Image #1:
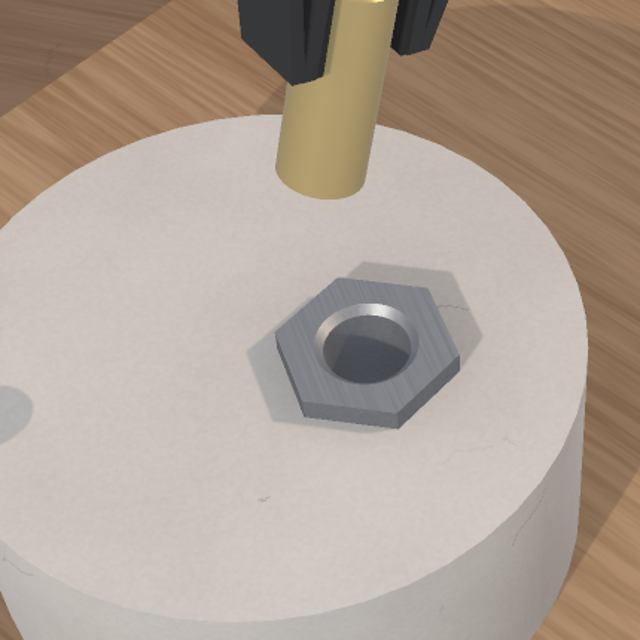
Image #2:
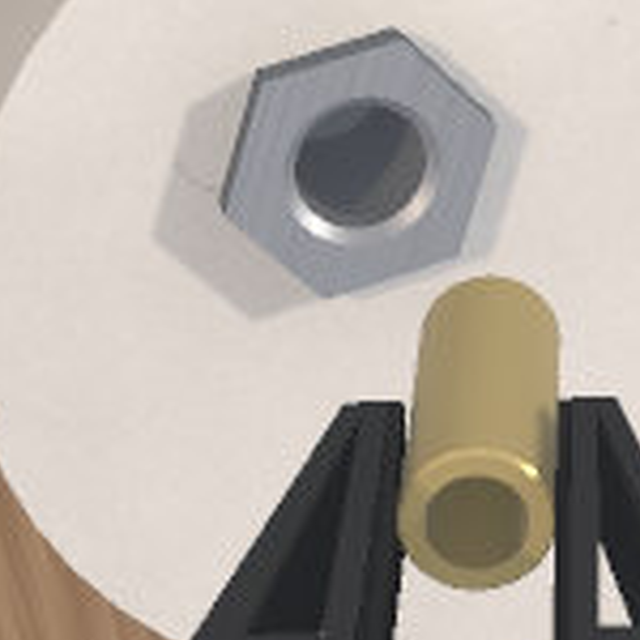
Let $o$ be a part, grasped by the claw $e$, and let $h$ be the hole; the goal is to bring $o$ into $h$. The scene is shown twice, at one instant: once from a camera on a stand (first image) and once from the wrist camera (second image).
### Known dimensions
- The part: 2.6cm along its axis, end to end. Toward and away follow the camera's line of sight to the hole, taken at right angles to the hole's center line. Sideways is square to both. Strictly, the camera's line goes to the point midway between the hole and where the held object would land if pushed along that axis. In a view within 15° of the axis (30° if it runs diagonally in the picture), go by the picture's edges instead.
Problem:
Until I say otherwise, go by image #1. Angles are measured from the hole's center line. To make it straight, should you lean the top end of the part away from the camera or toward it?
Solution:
toward
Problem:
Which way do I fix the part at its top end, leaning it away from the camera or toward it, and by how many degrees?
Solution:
Toward the camera, 8.1°
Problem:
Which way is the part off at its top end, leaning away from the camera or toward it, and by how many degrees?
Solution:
Away from the camera, 8.1°
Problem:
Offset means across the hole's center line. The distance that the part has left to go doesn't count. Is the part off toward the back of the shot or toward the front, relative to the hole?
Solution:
Toward the front
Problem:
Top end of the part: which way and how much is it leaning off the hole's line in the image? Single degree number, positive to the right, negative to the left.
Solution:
12.9°
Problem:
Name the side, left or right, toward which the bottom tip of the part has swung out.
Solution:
left
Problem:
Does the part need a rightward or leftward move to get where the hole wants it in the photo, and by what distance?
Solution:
Rightward, 3 mm
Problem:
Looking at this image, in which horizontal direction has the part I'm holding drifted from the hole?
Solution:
To the left.
